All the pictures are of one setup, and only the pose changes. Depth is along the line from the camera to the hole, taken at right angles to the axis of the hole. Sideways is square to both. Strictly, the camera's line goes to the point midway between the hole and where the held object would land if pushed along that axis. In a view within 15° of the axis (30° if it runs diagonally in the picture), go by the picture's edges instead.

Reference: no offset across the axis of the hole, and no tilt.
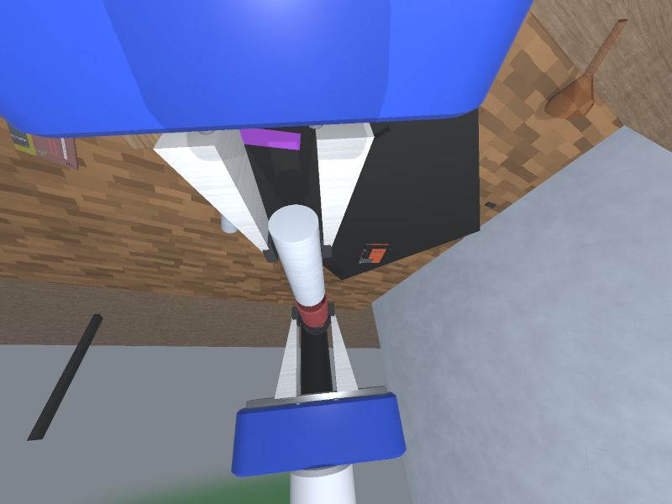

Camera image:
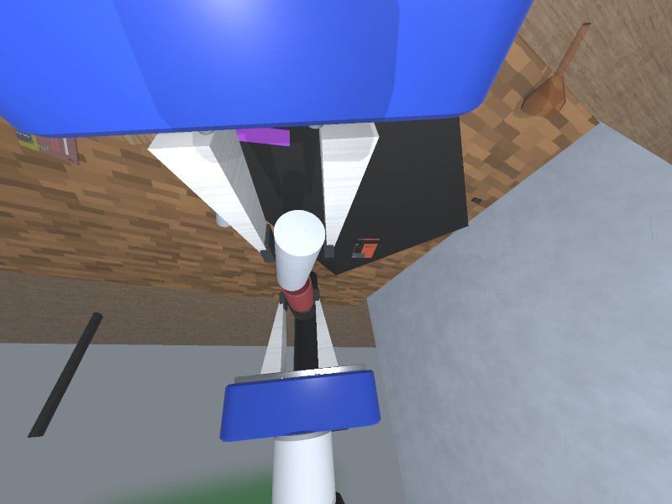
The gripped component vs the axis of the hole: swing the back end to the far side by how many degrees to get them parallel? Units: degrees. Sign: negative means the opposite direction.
17
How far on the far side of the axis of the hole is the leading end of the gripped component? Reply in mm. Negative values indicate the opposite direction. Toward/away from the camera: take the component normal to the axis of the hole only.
-5.3
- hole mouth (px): [296, 282]
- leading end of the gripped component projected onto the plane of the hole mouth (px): [296, 287]

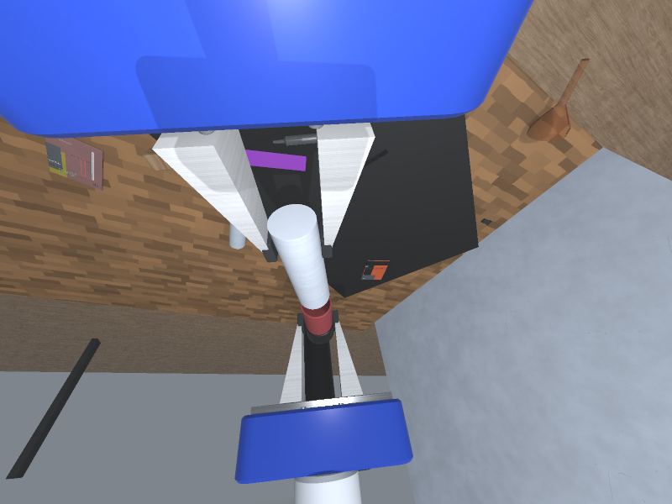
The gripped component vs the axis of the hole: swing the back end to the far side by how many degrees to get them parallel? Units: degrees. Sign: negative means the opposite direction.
3
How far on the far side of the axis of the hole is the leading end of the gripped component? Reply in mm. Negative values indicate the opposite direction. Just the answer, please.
-4.8
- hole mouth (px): [316, 303]
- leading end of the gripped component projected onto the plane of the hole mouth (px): [316, 307]

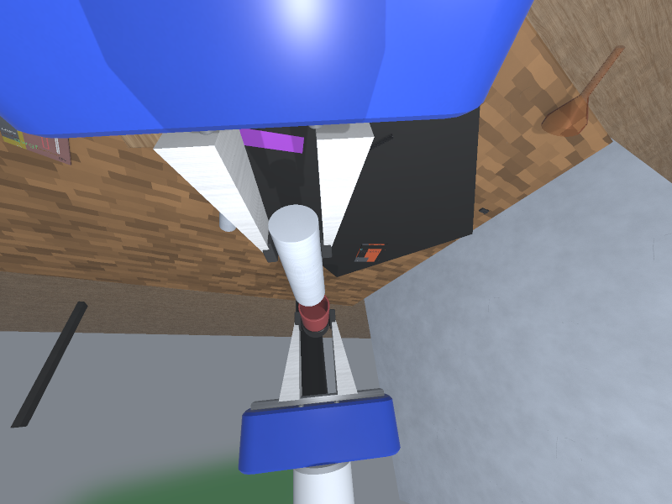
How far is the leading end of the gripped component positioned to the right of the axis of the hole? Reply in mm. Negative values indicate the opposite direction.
-2.7
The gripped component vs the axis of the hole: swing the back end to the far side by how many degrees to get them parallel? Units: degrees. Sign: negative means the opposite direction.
-3
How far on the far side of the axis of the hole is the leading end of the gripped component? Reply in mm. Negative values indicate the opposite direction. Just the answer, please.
5.1
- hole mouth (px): [314, 305]
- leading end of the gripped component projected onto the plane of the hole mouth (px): [310, 301]

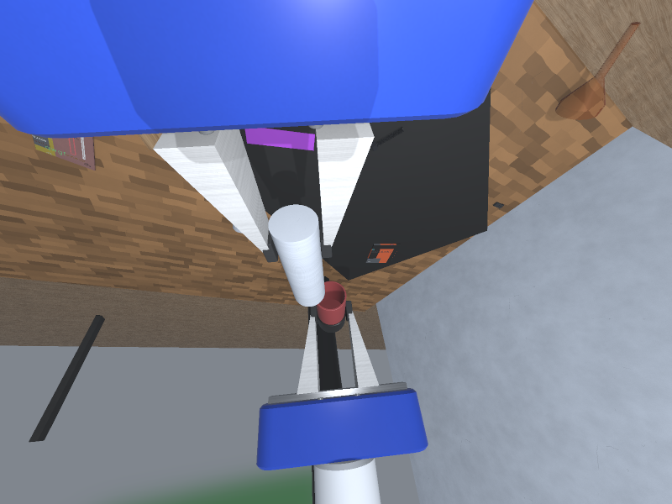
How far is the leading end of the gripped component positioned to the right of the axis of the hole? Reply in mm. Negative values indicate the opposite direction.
-20.1
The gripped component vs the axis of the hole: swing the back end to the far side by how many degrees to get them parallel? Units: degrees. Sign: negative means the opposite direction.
0
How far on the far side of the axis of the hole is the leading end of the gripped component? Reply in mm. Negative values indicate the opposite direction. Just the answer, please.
-1.0
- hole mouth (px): [330, 295]
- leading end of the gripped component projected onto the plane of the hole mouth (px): [311, 299]

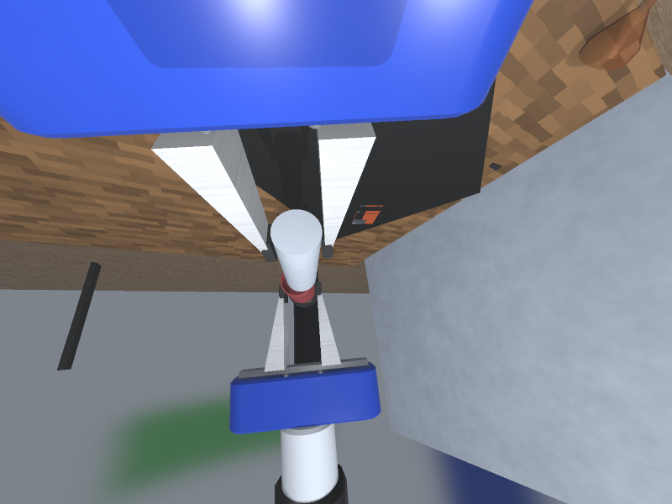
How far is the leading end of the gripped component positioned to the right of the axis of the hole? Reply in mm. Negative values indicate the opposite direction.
5.5
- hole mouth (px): [296, 280]
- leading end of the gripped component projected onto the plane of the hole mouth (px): [301, 278]

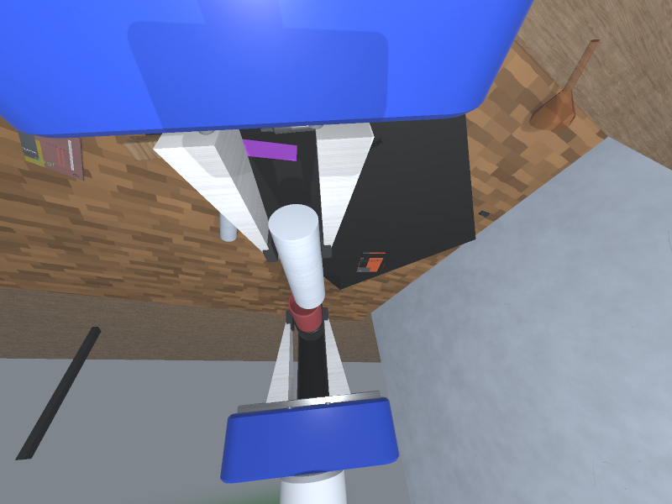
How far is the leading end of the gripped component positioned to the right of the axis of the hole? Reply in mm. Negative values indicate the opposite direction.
6.6
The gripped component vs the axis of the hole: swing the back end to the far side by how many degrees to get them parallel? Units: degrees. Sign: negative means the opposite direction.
1
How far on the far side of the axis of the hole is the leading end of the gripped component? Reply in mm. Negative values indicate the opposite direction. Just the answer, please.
-4.1
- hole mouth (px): [304, 301]
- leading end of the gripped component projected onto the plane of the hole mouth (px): [311, 303]

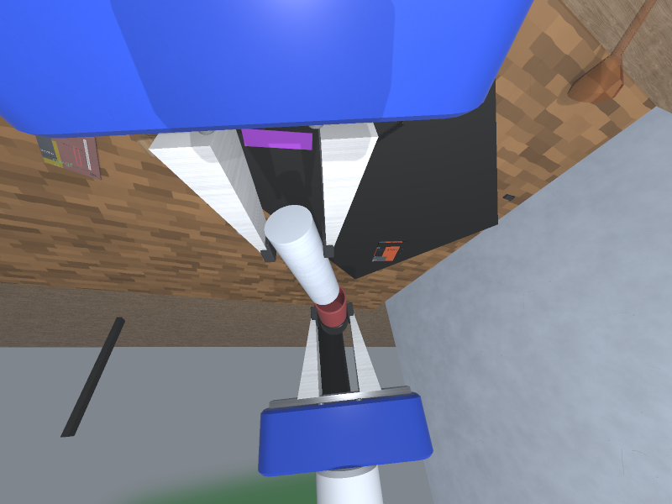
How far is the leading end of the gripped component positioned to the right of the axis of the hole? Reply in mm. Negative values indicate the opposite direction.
-4.0
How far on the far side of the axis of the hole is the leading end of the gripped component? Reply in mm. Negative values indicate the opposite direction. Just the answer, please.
2.4
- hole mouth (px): [329, 297]
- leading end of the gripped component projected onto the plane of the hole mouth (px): [325, 296]
